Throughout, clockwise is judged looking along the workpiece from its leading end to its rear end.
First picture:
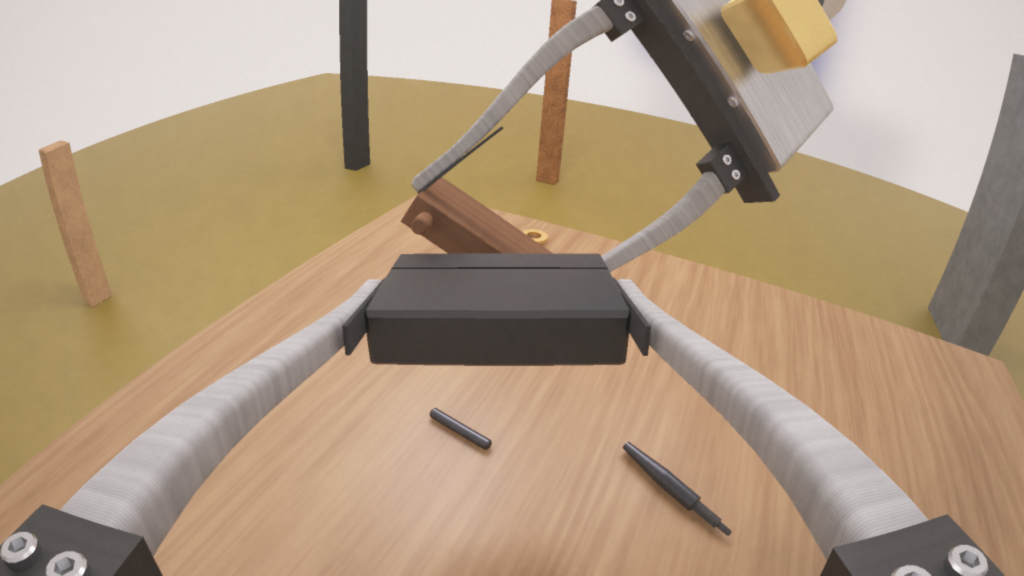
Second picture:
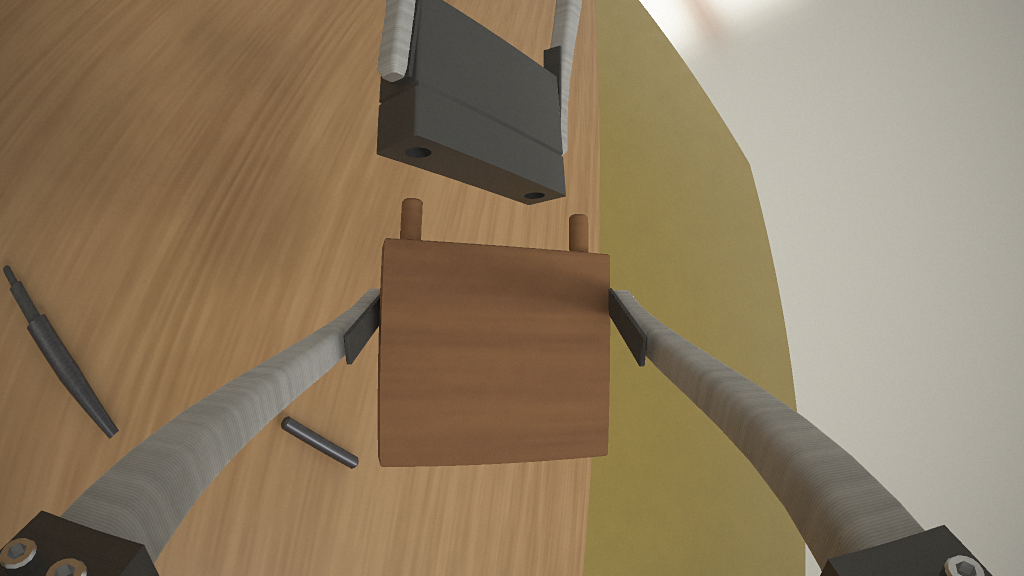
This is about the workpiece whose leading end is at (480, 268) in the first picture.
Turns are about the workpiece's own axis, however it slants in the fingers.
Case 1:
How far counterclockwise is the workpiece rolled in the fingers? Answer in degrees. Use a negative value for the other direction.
17
